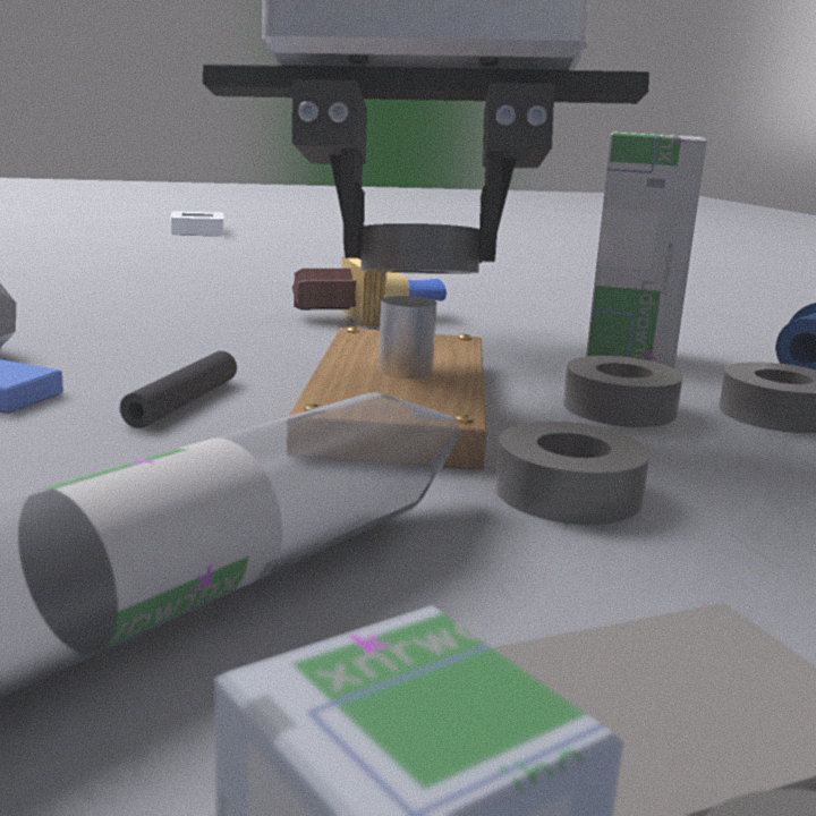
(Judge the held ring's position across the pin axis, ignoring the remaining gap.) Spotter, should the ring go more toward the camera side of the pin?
Yes

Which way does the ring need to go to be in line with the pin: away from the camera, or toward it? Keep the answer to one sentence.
It needs to go toward the camera.

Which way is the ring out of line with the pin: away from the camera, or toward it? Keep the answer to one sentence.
It is out of line away from the camera.

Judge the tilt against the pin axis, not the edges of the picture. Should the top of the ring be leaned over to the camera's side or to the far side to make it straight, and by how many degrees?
To the camera's side, 12 degrees.

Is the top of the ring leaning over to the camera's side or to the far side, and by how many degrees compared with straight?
To the far side, 12 degrees.

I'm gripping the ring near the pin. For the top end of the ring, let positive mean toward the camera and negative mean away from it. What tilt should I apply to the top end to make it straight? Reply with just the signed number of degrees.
12

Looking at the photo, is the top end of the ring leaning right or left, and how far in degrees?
Left, 2°

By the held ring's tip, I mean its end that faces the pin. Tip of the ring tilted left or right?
Right

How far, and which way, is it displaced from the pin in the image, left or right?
2.5 mm right

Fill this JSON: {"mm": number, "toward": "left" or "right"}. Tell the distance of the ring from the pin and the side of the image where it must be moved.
{"mm": 2.5, "toward": "left"}

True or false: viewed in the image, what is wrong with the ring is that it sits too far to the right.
True
